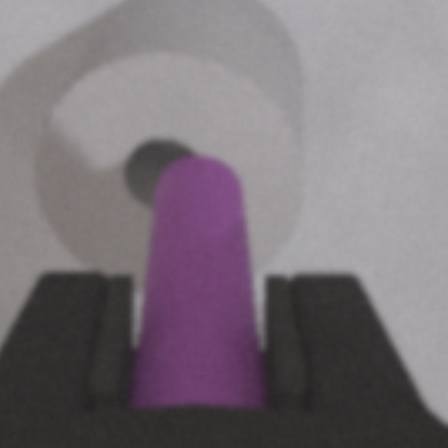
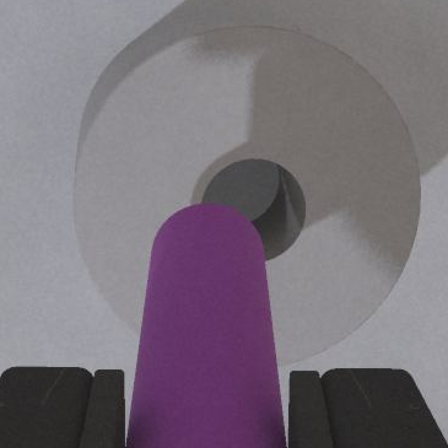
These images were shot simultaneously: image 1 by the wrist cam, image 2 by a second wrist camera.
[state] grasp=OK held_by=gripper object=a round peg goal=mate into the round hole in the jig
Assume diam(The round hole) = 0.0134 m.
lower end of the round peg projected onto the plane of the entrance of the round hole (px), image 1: (206, 161)
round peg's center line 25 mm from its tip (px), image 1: (199, 268)
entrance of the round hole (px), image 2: (253, 211)
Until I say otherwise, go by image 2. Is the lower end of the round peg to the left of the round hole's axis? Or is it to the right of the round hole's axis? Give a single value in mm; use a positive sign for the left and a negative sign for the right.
6.8
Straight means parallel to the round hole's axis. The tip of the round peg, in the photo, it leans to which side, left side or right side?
right
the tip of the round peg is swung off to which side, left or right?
right
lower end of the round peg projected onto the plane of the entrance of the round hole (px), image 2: (199, 234)
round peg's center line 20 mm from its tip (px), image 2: (207, 324)
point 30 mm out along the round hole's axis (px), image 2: (290, 268)
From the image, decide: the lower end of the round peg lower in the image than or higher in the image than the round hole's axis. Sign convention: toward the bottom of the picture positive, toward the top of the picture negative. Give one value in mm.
2.8
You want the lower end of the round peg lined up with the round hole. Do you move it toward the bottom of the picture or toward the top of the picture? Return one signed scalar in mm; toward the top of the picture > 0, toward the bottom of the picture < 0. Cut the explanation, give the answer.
2.8
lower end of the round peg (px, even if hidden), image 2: (207, 254)
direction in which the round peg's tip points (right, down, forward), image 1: [-0.01, -0.25, 0.97]
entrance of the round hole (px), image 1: (164, 175)
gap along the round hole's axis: 11.1 mm
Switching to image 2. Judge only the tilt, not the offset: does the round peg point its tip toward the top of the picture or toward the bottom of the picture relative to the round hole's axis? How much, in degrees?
7 deg up
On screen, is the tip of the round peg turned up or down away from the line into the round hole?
up
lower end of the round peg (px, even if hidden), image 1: (199, 194)
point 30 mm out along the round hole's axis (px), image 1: (135, 279)
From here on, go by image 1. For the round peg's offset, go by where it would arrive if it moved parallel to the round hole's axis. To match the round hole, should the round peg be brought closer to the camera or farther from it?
Farther
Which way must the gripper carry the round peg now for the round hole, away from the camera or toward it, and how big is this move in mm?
Away from the camera, 4.2 mm.
